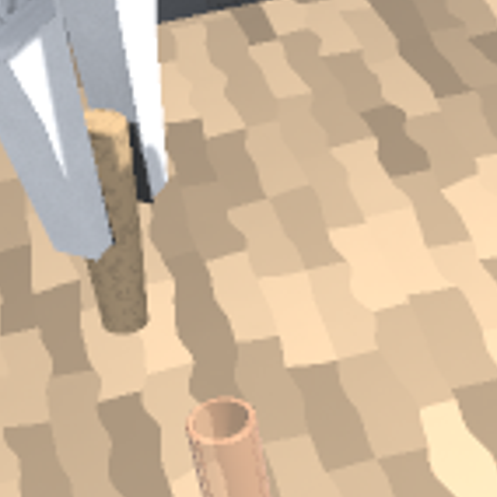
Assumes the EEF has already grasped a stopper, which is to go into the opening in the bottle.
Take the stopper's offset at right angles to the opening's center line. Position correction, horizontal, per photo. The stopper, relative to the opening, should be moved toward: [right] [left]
Right
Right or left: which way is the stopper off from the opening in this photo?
It's off to the left.
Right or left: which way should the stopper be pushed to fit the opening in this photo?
It should be pushed to the right.
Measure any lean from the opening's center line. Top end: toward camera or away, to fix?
toward
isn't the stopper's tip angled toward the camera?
yes
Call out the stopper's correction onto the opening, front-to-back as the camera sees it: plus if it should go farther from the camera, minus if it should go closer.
-10.8 mm
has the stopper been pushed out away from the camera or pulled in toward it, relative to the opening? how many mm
pushed out away from the camera, 10.8 mm
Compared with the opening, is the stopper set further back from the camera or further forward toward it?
Further back
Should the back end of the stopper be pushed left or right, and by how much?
Left, 4.4°
